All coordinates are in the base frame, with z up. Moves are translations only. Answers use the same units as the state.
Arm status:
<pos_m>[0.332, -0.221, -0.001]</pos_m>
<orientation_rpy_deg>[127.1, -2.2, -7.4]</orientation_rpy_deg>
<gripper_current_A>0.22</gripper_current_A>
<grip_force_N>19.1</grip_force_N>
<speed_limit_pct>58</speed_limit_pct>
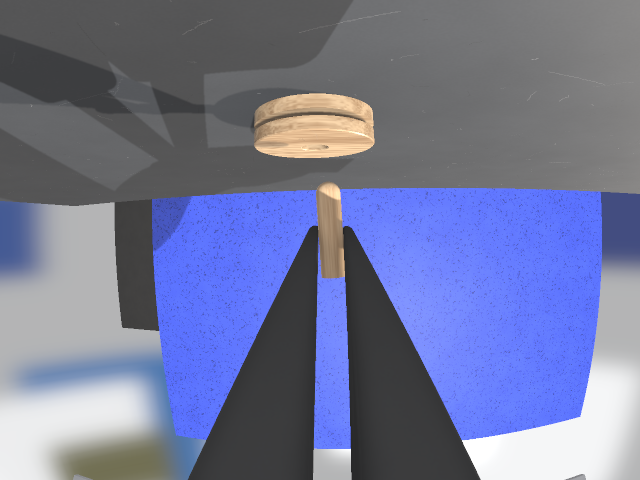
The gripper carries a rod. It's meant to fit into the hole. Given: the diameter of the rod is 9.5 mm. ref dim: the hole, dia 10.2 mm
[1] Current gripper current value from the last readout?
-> 0.22 A
